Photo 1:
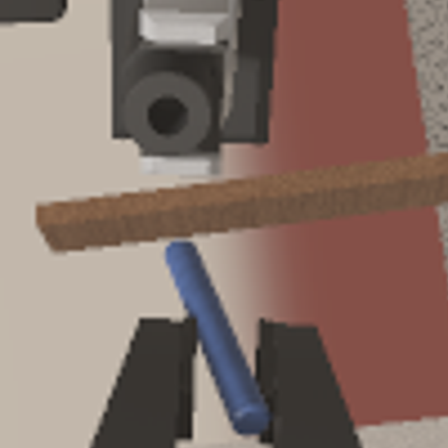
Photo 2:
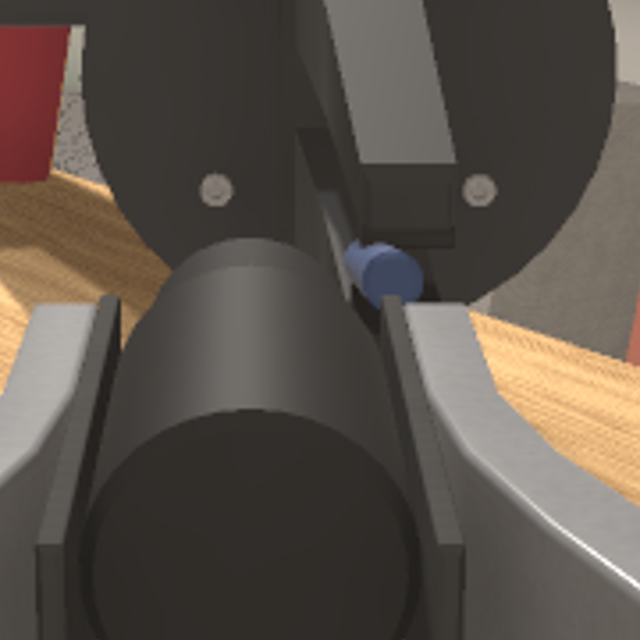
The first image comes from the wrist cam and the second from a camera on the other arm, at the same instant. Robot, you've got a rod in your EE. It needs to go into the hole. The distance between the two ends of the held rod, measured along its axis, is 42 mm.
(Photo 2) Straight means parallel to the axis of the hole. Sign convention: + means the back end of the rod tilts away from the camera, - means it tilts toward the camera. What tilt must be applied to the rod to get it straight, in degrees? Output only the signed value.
-14

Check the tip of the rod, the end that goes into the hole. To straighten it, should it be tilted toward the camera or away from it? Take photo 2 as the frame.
Away from it

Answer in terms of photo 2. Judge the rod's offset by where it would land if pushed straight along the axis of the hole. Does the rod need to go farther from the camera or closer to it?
Closer to the camera, by 4.6 mm.
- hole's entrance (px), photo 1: [168, 116]
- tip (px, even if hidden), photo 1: [180, 251]
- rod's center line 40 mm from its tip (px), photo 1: [247, 412]
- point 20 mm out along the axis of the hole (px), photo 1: [162, 172]
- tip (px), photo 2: [393, 281]
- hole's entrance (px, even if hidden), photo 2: [250, 335]
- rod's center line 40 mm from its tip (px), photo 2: [368, 262]
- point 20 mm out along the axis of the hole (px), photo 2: [250, 255]
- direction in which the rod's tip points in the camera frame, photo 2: [-0.02, -0.01, -1.00]
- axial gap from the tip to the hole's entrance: 22.5 mm
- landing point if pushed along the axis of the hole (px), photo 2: [417, 376]
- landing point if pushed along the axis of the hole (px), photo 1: [184, 183]

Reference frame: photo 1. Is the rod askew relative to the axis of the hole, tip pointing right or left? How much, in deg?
left, 14°
